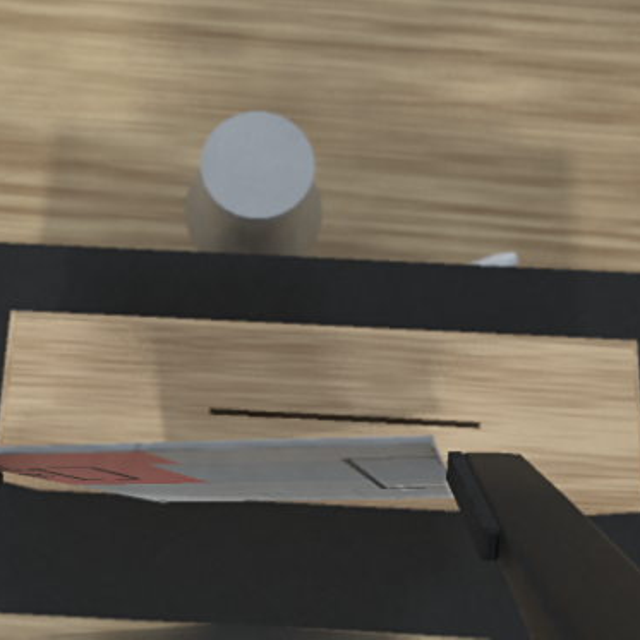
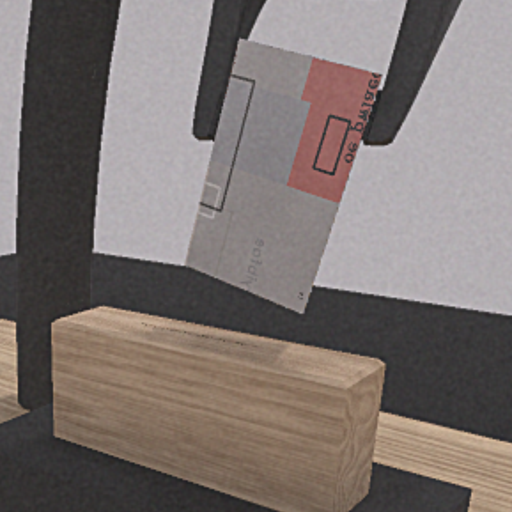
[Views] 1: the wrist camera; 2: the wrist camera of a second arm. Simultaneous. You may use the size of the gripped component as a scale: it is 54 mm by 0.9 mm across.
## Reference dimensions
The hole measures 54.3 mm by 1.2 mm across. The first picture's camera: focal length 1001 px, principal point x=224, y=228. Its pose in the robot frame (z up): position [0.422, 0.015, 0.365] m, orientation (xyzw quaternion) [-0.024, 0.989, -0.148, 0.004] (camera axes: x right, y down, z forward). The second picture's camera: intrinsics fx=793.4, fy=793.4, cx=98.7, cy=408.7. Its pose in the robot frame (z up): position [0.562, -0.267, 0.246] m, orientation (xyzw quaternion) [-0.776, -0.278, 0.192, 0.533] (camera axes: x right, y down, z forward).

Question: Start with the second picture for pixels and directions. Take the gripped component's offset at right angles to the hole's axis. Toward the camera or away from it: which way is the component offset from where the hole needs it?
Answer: Away

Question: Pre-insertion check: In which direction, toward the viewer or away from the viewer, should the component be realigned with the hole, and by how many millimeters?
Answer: Toward the viewer, 9.5 mm

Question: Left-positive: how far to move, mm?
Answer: 16.4 mm

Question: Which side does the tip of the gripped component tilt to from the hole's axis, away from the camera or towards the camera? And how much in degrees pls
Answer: 8° away

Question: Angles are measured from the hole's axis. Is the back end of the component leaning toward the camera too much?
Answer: Yes

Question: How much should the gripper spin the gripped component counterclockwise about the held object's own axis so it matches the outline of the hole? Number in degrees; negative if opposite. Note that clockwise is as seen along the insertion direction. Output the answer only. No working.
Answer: -3

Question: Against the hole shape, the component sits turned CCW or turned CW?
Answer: CCW

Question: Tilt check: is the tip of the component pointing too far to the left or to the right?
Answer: left
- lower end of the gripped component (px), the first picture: x=303, y=497
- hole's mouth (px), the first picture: x=344, y=418
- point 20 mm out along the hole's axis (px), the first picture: x=357, y=405
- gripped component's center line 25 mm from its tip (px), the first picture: x=276, y=487
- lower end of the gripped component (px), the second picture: x=241, y=288
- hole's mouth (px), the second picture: x=197, y=334
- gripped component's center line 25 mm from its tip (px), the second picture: x=258, y=227
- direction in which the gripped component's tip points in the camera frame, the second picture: [-0.18, 0.85, 0.50]
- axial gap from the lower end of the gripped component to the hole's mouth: 16.8 mm
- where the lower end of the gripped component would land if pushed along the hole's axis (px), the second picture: x=238, y=329
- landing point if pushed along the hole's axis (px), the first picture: x=296, y=500
